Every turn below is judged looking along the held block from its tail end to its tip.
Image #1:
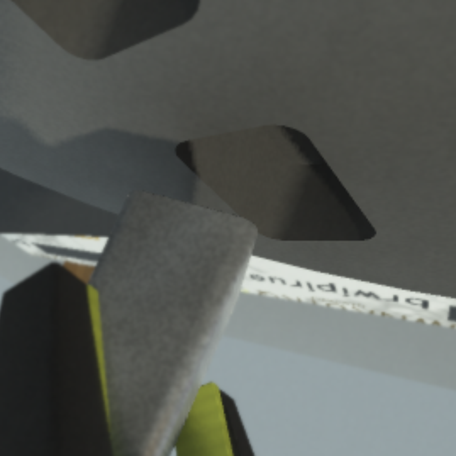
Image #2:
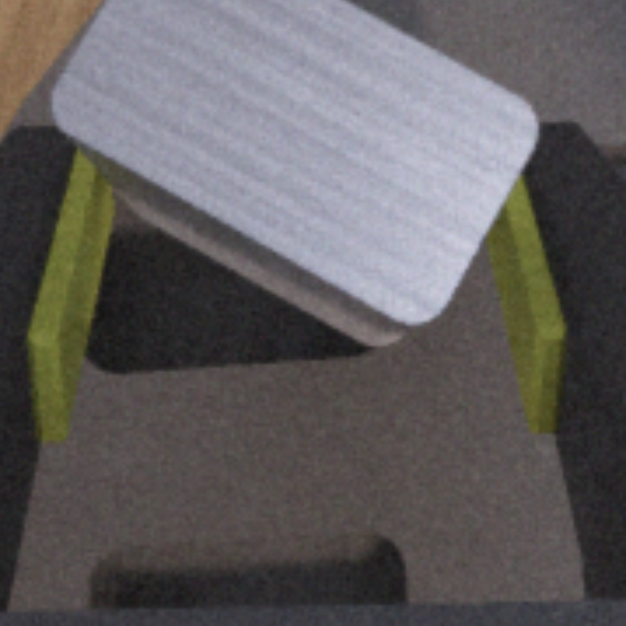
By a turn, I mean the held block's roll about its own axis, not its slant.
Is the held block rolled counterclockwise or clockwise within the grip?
clockwise

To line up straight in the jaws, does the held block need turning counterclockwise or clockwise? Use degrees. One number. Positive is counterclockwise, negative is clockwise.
30
